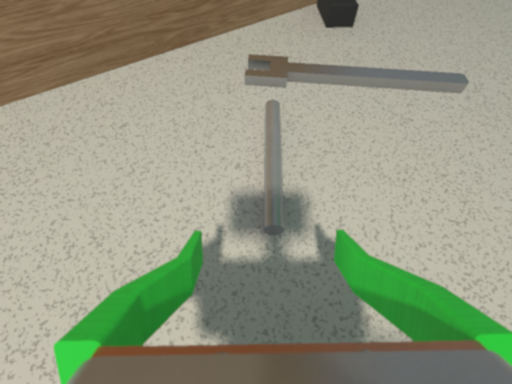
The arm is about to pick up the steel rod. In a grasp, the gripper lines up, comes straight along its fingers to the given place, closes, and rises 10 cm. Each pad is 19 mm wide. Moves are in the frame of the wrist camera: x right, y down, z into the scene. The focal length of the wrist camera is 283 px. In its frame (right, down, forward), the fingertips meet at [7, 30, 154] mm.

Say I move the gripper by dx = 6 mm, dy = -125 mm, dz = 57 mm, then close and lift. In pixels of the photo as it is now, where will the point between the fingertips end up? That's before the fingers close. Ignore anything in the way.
[273, 63]

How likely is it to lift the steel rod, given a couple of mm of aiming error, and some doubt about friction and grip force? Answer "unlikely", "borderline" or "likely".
unlikely

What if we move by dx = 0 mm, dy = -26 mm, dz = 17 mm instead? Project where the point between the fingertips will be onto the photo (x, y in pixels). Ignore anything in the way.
[267, 197]

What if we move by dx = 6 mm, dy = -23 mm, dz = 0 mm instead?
[280, 204]

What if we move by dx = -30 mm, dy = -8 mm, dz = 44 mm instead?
[222, 222]

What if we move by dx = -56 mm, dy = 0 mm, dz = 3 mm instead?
[166, 245]

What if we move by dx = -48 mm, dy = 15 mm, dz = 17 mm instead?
[189, 266]

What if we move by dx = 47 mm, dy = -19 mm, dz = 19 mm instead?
[344, 209]

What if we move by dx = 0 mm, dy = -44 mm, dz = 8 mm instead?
[268, 166]
